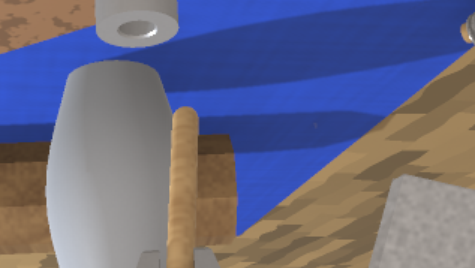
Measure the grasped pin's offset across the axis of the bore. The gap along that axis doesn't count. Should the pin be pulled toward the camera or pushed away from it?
pulled
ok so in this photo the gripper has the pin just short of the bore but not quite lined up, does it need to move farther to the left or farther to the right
farther to the left
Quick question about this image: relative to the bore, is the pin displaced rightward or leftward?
It's displaced rightward.
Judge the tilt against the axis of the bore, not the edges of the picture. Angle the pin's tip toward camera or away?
toward
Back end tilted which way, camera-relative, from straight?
Toward the camera.
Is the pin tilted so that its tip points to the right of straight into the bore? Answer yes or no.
yes
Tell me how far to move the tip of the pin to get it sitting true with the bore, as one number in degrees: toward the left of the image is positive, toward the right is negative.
5°
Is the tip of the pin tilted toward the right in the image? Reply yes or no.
yes
